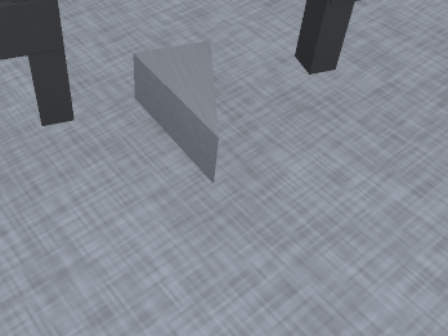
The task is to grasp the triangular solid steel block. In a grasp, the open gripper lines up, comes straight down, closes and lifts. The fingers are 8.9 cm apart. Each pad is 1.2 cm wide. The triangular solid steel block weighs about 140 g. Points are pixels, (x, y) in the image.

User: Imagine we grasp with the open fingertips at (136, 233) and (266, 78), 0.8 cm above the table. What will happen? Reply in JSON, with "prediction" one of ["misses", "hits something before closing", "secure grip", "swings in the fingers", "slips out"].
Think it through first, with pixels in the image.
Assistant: Way in: clear.
The fingers overlap it by 1.5 cm from their tips.
Width at the pads: 1.8 cm
Once gripped, the pads press on it about 15° from head-on.
Weight: about 140 g
Center of mass: (184, 97), 2.3 cm horizontally from the middle of where it's gripped
The pads can hold that.
Answer: {"prediction": "secure grip"}
